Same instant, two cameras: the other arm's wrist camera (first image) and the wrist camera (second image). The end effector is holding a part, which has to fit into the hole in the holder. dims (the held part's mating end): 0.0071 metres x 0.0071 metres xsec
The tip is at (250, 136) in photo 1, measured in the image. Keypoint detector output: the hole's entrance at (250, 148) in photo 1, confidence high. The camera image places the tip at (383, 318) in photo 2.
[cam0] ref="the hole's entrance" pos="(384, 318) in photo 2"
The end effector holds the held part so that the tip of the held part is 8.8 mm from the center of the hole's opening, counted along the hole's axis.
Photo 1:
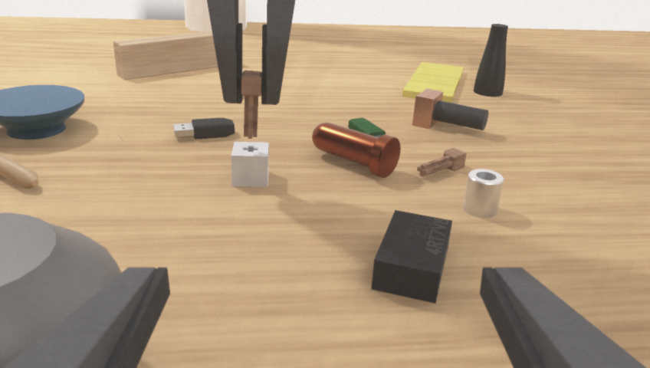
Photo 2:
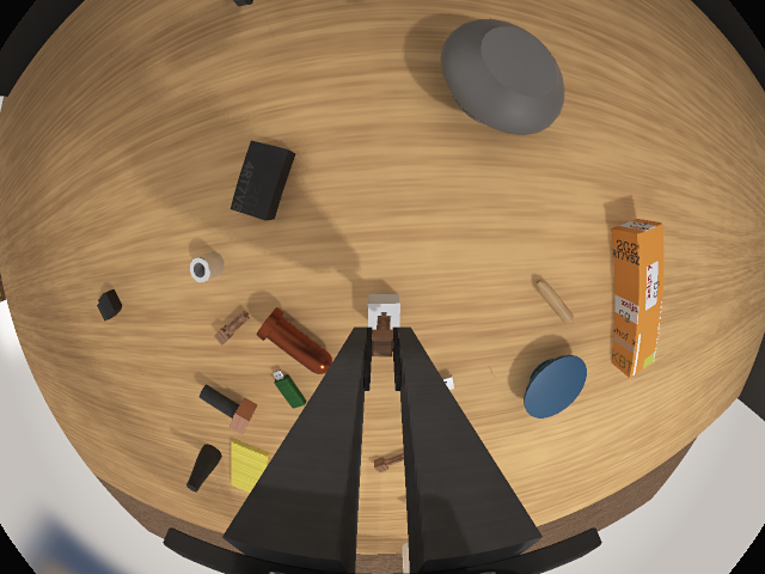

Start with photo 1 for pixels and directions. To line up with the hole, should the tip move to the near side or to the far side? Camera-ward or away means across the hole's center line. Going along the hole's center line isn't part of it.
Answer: Far side

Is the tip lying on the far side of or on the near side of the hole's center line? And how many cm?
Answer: 0.35 cm to the near side

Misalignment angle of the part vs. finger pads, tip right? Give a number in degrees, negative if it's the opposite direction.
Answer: -2

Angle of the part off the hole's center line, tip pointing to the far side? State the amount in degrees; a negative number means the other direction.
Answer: 0

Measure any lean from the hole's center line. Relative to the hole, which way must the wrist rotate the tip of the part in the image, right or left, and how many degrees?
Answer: Right, 2 degrees

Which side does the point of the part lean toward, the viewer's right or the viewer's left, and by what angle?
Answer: The viewer's left, 2°
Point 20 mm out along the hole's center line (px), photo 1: (250, 114)
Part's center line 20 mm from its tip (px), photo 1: (251, 100)
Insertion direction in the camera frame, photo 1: [-0.05, 0.90, 0.44]
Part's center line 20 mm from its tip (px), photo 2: (383, 334)
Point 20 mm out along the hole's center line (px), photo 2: (384, 332)
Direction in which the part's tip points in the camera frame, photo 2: [0.03, -0.29, 0.96]
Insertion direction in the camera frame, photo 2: [-0.01, -0.29, 0.96]
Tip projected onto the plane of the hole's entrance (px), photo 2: (383, 313)
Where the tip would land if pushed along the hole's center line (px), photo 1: (250, 151)

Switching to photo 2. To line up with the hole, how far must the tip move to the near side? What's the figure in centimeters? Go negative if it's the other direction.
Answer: -0.35

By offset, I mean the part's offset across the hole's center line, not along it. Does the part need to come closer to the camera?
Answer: No.
